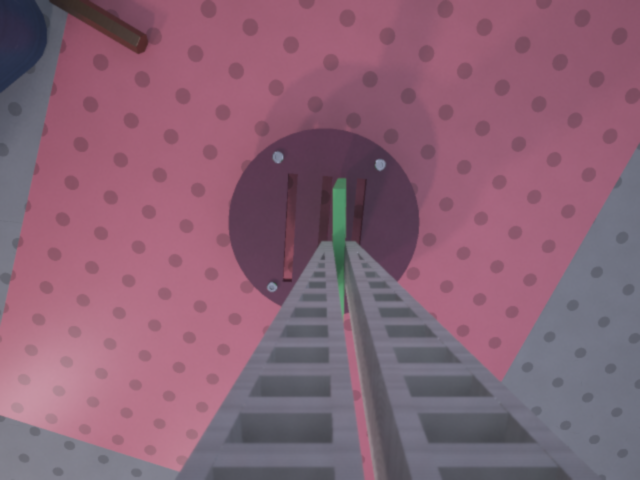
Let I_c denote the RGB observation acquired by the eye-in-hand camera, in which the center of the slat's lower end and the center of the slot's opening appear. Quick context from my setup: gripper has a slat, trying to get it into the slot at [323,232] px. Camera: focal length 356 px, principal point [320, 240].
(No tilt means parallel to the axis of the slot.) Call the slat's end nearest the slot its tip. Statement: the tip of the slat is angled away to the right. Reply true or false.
true

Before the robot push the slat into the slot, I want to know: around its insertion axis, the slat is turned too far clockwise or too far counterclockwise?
Too far counterclockwise

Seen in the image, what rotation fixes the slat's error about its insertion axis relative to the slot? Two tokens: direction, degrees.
clockwise 4

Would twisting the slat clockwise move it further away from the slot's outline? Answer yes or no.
No

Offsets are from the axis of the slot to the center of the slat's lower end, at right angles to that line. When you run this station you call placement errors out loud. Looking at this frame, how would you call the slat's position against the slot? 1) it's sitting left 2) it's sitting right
2
